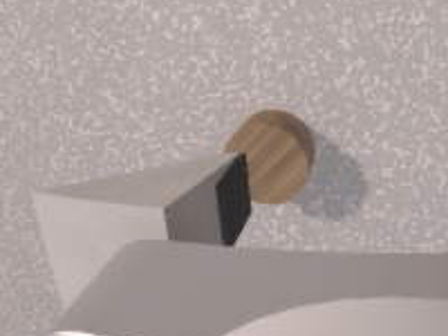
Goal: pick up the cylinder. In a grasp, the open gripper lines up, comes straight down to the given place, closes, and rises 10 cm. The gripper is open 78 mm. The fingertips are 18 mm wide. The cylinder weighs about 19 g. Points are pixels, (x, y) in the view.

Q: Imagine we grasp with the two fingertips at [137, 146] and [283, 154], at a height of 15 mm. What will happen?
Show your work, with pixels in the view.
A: Way in: a finger hits the cylinder at [279, 143].
Answer: A finger hits the cylinder on the way in.
